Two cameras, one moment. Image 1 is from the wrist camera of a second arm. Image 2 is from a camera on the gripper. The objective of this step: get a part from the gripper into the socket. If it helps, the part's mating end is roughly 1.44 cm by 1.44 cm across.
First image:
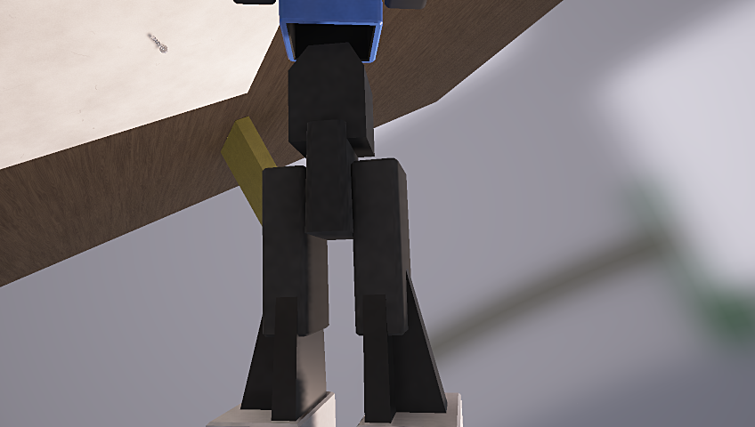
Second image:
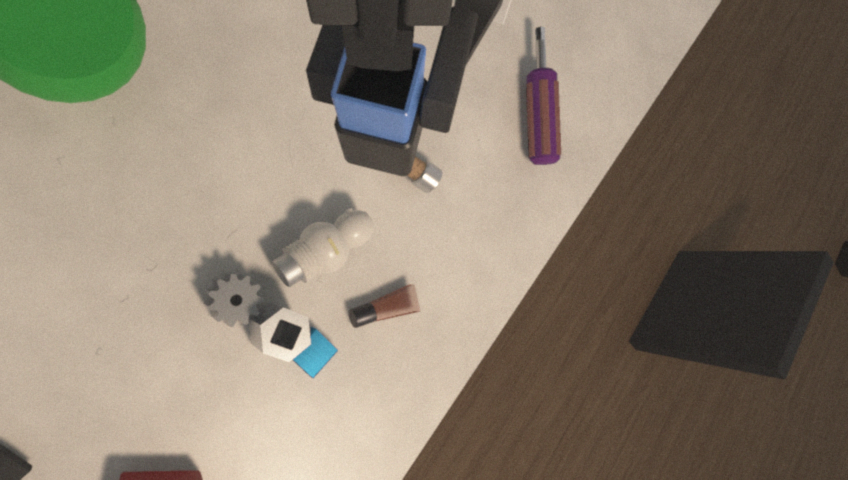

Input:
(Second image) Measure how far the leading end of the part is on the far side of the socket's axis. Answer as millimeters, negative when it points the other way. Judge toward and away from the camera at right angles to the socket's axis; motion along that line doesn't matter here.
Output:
2.4
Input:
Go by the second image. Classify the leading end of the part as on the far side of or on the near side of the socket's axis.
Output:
Far side
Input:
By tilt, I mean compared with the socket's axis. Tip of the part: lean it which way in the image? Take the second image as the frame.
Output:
Right
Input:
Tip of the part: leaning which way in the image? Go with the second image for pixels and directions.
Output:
Left
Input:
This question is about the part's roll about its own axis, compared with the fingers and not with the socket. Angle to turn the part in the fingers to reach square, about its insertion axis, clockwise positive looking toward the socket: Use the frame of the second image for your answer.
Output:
-5°
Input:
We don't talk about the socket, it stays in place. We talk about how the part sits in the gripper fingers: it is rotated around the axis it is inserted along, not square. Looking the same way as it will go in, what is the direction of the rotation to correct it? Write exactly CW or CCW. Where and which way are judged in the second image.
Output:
CCW
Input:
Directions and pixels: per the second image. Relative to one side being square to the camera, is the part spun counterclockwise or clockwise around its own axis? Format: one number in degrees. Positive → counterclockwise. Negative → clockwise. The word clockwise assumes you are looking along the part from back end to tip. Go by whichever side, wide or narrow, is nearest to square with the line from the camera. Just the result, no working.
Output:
-5
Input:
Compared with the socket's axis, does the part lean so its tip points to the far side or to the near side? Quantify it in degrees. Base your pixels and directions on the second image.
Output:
3° to the near side
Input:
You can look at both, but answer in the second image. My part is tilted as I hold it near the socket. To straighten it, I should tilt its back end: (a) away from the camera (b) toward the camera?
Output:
b
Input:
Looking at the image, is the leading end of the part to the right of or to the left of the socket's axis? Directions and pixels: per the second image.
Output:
Right
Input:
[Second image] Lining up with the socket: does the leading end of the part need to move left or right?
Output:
Left
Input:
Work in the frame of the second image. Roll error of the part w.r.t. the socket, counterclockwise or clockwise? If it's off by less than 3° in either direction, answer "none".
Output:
Counterclockwise
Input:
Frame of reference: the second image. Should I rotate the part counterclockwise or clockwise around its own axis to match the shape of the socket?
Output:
Clockwise
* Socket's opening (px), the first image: (331, 44)
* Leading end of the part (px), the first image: (332, 53)
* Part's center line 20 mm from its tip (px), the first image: (334, 149)
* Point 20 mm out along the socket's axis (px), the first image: (332, 137)
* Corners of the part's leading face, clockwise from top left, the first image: (308, 45), (348, 42), (354, 60), (317, 63)
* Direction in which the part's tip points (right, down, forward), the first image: [-0.04, -0.99, 0.13]
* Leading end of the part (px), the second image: (381, 54)
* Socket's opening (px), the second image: (379, 70)
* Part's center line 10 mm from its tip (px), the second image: (381, 28)
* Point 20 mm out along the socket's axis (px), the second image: (375, 22)
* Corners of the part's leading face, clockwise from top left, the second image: (366, 38), (399, 41), (397, 70), (363, 68)
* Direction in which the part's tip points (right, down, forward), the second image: [-0.07, 0.23, 0.97]
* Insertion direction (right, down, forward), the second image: [-0.05, 0.18, 0.98]
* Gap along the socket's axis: 3.2 mm
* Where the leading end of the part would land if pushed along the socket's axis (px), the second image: (382, 61)
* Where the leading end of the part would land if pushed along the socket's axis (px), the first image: (332, 38)
